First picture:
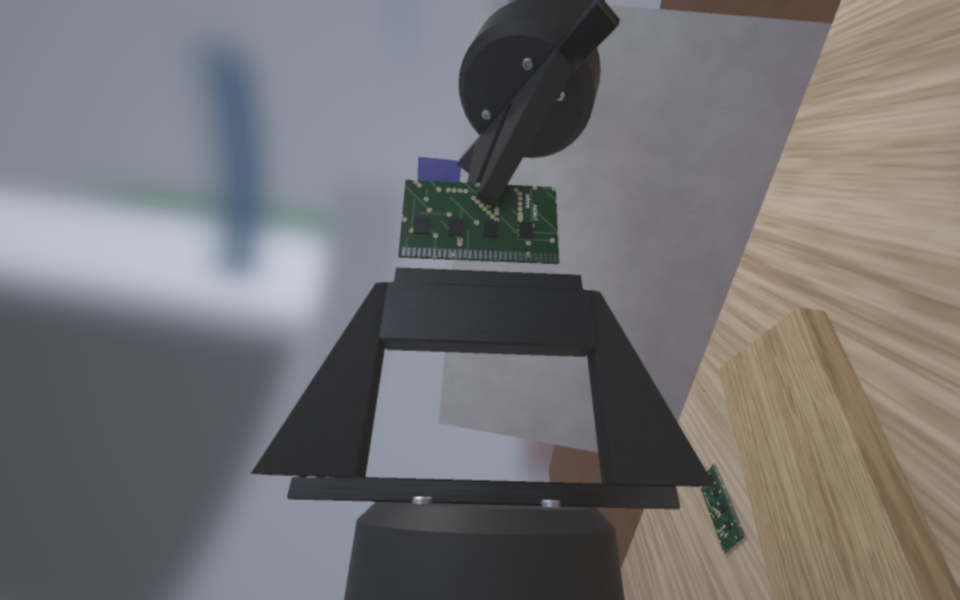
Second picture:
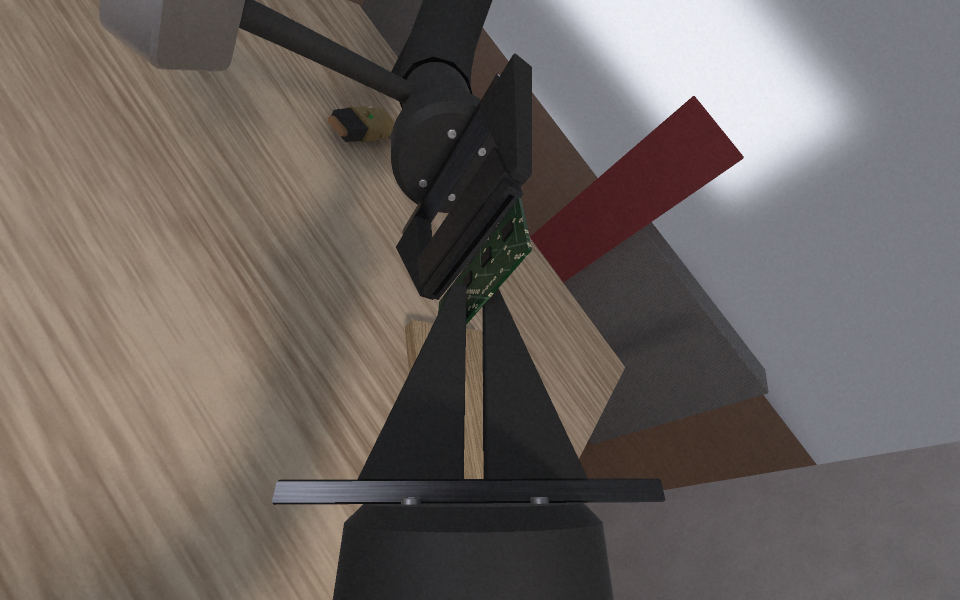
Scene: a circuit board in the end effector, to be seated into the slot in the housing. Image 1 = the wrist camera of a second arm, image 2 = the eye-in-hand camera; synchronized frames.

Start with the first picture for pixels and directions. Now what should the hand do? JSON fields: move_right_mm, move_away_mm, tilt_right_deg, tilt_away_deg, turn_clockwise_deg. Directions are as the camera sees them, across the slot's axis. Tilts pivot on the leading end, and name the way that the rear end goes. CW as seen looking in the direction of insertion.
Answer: {"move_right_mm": 3.7, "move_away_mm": 0.1, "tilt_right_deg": 0, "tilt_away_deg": 11, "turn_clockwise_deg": 1}

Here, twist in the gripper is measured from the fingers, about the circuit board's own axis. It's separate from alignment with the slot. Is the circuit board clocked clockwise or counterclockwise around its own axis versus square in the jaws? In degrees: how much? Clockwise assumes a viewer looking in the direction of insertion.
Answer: clockwise, 29°

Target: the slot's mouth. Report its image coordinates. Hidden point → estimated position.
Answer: (488, 275)

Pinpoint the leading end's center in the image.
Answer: (479, 260)

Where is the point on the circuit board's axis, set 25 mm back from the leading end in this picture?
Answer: (480, 204)

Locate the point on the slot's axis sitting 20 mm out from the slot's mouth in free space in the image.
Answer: (489, 234)

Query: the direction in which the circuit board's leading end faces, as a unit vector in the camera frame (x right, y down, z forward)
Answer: [-0.02, 0.96, -0.29]

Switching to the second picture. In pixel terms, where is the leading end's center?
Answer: (475, 255)

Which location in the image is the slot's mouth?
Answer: (469, 251)

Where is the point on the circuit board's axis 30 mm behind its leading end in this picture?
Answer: (475, 302)

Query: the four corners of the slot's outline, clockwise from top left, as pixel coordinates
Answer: (509, 195), (513, 197), (436, 295), (432, 294)

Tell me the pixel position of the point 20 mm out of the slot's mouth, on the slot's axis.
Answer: (476, 282)

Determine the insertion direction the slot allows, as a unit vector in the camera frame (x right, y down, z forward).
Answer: [-0.17, -0.74, 0.65]

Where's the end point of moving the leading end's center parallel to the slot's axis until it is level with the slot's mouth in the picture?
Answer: (473, 245)

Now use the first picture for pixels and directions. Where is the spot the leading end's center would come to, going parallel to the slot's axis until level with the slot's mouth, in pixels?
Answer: (478, 275)

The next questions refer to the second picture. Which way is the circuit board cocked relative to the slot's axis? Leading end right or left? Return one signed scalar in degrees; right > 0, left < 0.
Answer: 8
